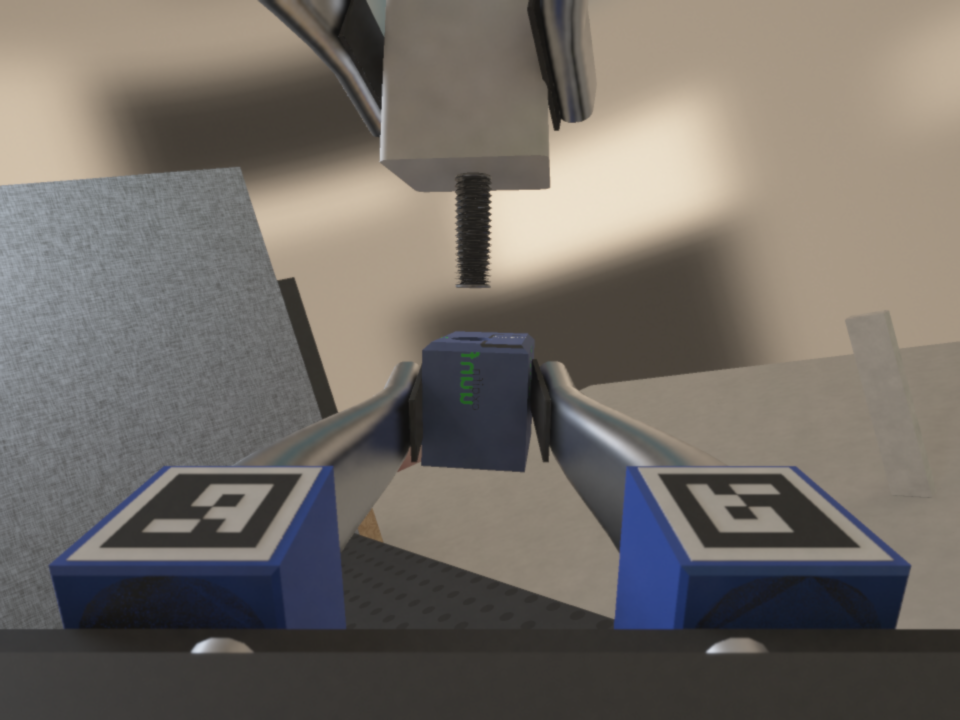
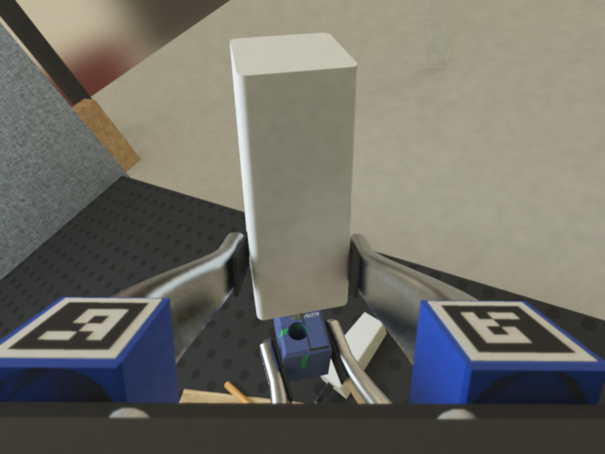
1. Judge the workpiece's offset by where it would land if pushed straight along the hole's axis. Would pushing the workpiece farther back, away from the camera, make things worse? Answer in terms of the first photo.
Yes
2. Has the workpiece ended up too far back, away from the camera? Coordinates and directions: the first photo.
Yes
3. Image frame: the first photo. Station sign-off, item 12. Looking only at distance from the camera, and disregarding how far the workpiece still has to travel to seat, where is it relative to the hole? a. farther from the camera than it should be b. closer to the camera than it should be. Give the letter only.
a
